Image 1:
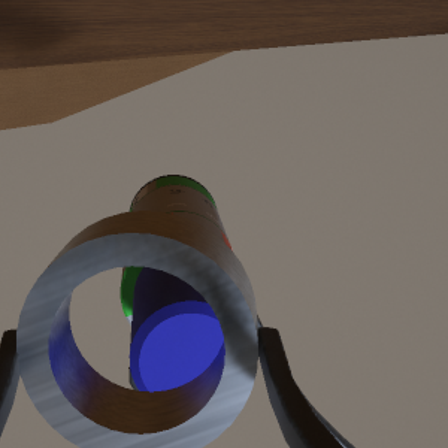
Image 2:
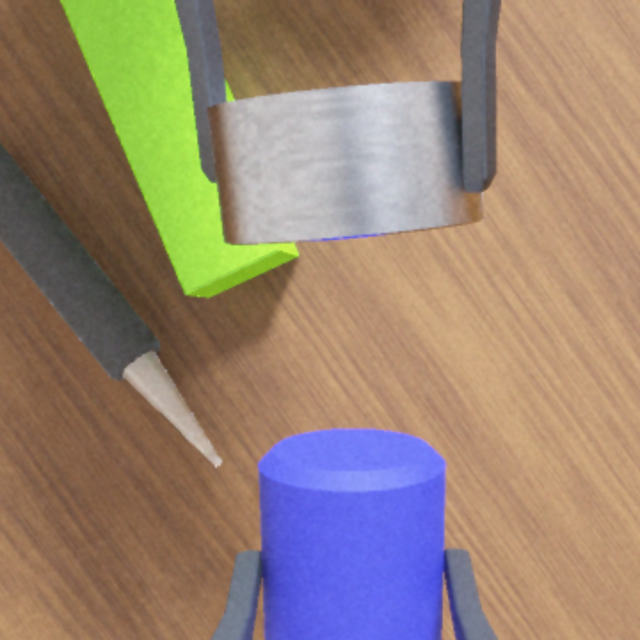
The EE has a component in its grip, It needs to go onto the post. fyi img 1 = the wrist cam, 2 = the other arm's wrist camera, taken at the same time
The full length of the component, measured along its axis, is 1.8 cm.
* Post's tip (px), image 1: (190, 363)
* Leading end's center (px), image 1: (147, 317)
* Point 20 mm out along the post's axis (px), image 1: (195, 399)
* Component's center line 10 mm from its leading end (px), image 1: (141, 335)
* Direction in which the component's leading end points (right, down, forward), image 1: [0.06, -0.29, 0.96]
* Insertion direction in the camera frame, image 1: [-0.03, -0.28, 0.96]
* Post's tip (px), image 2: (352, 448)
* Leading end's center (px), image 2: (353, 231)
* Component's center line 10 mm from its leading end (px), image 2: (347, 158)
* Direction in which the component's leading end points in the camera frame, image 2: [0.09, 0.95, 0.29]
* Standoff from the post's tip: 27 mm
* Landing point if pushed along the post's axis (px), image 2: (354, 413)
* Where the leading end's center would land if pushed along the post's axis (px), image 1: (148, 278)
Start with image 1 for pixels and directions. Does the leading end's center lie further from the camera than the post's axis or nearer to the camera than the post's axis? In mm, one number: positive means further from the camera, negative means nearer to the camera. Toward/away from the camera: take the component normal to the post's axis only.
-18
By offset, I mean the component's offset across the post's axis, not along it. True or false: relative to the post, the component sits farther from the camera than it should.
False
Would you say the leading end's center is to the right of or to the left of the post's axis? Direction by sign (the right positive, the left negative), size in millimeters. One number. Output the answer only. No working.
-7
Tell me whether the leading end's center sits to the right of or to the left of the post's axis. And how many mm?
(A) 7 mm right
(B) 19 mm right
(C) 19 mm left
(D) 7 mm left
D
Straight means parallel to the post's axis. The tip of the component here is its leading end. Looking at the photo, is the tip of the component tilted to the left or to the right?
To the right.
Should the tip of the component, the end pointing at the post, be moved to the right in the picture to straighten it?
No
